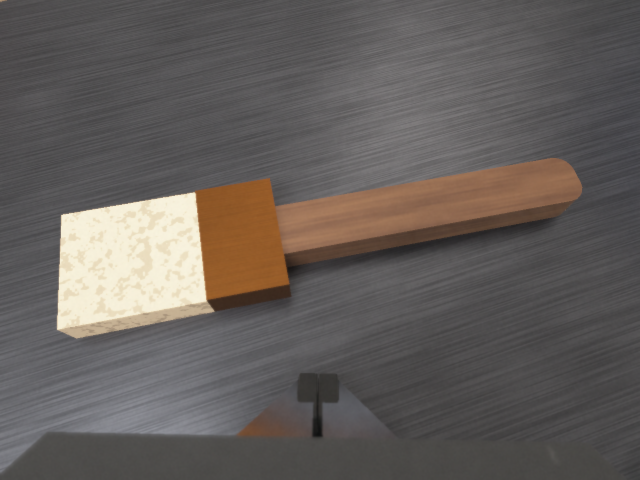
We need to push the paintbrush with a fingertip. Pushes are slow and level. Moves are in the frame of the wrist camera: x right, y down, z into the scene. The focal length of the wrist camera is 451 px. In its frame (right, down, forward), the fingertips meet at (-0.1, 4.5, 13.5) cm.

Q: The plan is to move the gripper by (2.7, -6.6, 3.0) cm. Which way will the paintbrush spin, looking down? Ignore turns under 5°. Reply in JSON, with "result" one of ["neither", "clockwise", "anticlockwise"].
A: {"result": "anticlockwise"}

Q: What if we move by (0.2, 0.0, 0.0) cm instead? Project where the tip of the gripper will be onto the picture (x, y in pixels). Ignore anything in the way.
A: (323, 391)

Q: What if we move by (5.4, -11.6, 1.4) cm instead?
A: (481, 23)
